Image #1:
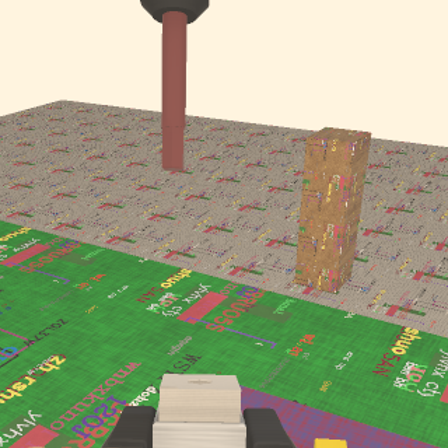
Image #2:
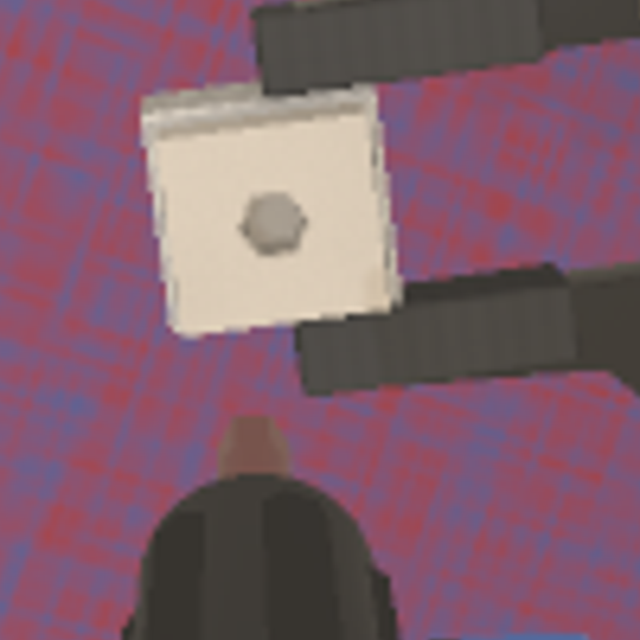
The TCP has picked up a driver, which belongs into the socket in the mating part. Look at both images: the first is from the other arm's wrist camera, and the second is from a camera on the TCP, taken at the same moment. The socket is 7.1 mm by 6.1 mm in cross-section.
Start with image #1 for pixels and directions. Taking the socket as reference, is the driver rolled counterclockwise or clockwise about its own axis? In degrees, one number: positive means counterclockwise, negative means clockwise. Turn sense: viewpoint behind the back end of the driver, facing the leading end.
-3
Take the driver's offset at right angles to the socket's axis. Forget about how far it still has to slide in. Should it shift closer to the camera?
Yes
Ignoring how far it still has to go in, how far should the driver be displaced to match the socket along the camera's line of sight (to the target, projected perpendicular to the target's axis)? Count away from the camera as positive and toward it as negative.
-3.8 mm
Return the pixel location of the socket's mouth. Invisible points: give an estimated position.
(199, 381)
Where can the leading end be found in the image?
(172, 169)
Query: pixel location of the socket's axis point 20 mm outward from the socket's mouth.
(201, 306)
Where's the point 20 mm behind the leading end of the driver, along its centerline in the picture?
(173, 86)
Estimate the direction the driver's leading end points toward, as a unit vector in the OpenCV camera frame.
[-0.02, 0.98, 0.18]
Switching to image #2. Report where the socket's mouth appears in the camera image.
(273, 225)
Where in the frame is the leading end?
(253, 445)
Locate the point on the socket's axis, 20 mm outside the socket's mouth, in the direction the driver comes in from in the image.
(276, 264)
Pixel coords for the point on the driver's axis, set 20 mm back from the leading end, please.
(255, 512)
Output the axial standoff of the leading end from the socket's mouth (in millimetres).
54.8
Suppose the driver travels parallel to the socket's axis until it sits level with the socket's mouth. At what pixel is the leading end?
(248, 307)
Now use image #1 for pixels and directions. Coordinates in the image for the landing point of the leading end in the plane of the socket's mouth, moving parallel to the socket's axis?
(170, 378)
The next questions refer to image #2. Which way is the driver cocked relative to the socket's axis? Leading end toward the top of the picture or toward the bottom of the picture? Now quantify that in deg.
0°
